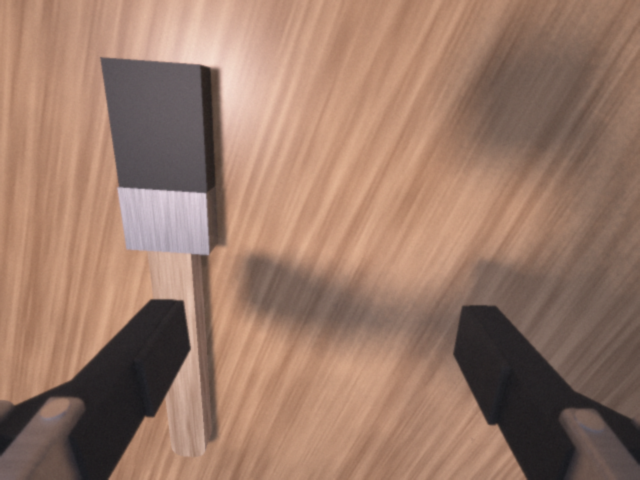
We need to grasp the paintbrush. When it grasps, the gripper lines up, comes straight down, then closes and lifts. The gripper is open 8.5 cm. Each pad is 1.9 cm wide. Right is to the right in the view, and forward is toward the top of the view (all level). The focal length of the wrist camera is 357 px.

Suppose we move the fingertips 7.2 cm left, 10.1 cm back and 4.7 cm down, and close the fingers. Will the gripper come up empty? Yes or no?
No
